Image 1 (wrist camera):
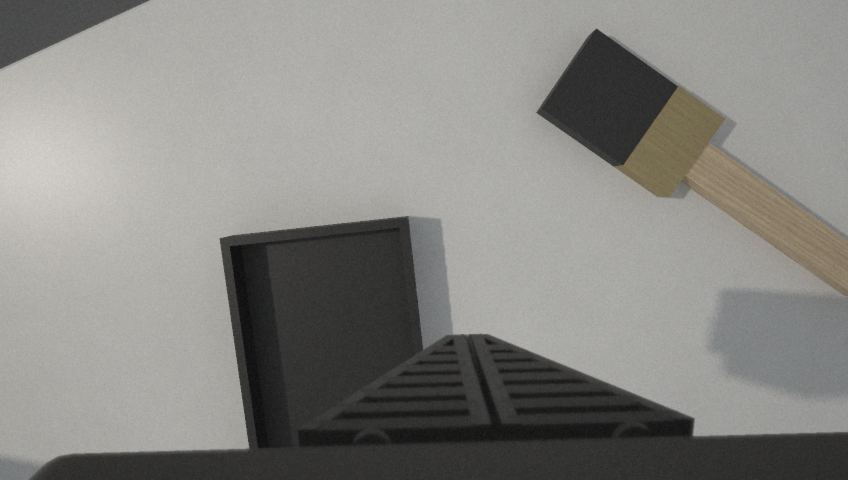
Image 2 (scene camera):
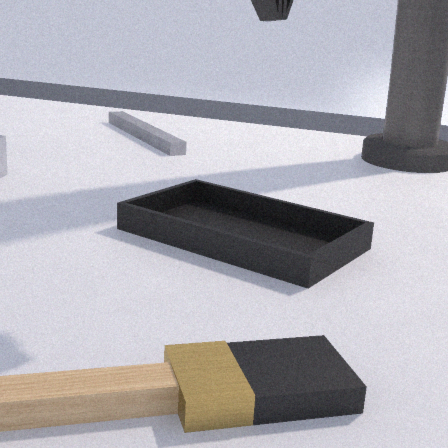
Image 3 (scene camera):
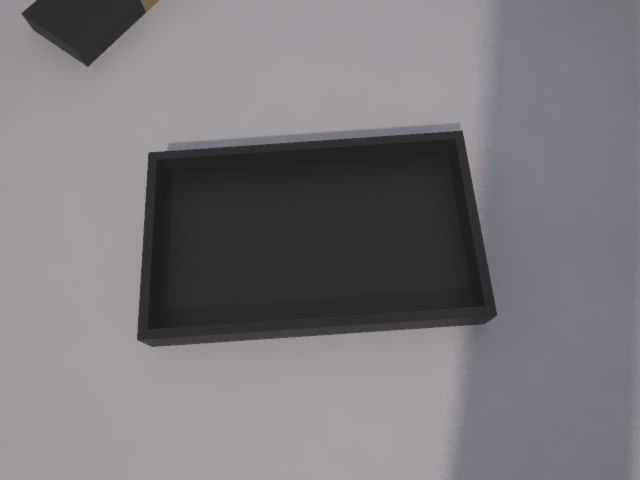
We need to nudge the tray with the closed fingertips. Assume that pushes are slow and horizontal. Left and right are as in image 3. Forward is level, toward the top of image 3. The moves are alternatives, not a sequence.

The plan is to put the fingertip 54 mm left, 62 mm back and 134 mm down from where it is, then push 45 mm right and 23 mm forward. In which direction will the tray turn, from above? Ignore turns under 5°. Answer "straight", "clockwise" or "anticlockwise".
clockwise

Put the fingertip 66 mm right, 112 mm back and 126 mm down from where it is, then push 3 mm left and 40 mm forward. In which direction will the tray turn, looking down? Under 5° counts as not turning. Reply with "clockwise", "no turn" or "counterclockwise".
counterclockwise

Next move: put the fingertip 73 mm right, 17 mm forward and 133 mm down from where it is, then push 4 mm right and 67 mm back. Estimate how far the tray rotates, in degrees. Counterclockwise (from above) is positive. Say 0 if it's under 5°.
-29

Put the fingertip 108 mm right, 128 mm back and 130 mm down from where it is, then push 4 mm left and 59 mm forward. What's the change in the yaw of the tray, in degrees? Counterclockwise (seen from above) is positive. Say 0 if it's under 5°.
16

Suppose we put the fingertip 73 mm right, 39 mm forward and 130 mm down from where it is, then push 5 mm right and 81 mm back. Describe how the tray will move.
It slides, and turns clockwise by about 25° (seen from above).

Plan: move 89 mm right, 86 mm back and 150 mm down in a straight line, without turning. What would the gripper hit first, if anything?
The tray

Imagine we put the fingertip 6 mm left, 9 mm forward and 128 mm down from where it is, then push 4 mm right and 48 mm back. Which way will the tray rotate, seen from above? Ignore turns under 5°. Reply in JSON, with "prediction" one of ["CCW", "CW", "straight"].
{"prediction": "CCW"}

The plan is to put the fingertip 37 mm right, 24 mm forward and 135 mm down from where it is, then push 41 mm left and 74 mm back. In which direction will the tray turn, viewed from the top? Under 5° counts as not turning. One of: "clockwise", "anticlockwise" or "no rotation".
anticlockwise

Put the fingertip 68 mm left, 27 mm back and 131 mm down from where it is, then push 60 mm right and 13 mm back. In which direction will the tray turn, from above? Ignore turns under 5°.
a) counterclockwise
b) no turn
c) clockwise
b

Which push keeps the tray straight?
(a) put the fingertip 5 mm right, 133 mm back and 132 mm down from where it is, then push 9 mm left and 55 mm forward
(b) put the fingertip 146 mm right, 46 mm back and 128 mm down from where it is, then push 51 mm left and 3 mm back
(b)

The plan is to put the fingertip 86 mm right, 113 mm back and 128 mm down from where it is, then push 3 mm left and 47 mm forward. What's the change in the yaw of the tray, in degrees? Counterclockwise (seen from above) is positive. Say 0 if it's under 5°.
18

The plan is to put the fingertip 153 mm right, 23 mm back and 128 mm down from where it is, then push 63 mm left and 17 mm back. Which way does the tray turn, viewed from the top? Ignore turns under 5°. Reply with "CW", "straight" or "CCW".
straight
